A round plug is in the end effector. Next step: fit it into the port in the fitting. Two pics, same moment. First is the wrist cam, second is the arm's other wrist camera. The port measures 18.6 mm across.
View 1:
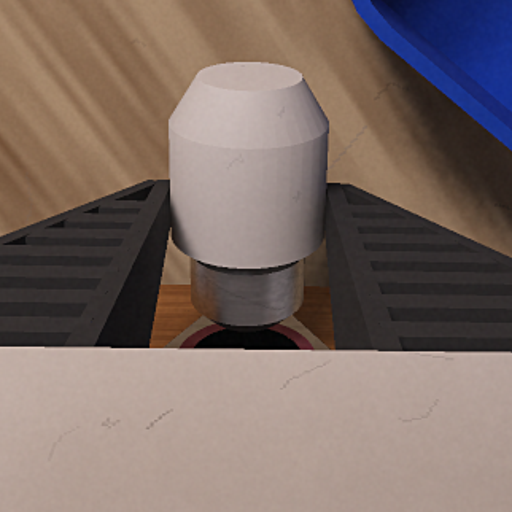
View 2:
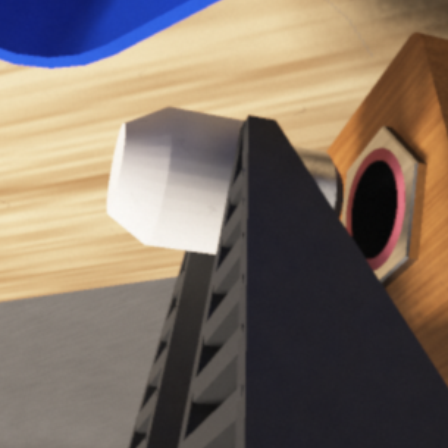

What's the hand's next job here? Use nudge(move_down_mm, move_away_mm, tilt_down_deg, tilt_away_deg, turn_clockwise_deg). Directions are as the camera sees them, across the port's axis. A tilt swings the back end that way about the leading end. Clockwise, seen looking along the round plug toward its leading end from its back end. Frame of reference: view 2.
nudge(-0.1, 0.1, 0, 0, 0)
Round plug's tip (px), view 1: (247, 310)
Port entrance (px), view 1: (246, 357)
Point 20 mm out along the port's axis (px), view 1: (248, 248)
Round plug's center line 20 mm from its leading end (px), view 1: (248, 196)
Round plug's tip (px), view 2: (328, 202)
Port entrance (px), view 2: (373, 208)
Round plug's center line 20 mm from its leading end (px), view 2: (224, 185)
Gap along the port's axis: 9.0 mm
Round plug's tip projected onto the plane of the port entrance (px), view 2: (373, 209)
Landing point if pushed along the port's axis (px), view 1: (246, 357)
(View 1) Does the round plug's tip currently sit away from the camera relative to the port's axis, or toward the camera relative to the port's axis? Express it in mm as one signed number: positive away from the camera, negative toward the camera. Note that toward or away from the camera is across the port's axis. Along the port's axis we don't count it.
-0.1
